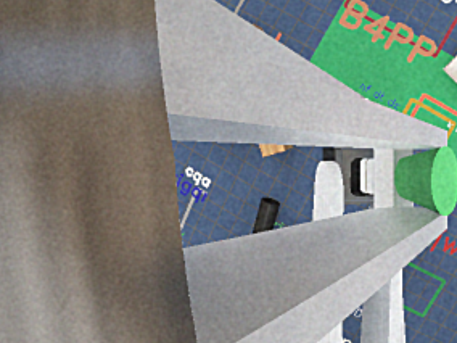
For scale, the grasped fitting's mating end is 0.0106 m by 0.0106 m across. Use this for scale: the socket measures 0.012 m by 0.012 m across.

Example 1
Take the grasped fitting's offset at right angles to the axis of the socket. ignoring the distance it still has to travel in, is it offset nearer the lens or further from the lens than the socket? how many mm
nearer the lens, 2.1 mm

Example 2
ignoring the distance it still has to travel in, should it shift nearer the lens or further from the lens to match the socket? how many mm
further from the lens, 2.1 mm

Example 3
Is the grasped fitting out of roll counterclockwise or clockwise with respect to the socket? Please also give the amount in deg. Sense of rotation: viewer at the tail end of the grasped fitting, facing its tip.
0 degrees

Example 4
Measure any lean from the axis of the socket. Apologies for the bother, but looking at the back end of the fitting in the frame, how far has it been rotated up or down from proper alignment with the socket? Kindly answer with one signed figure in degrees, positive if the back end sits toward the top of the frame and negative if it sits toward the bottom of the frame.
+3°

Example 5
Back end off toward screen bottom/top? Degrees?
Toward screen top, 3°

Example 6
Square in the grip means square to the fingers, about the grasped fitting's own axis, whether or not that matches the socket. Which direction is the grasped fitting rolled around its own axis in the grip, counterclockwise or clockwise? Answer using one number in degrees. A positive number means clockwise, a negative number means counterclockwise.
0
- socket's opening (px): (368, 176)
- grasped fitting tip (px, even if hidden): (375, 175)
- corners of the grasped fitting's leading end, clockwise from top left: (360, 159), (390, 159), (390, 191), (360, 191)
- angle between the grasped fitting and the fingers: 44 degrees
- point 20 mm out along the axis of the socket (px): (392, 182)
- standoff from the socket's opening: 10.7 mm
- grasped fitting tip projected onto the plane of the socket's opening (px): (363, 172)
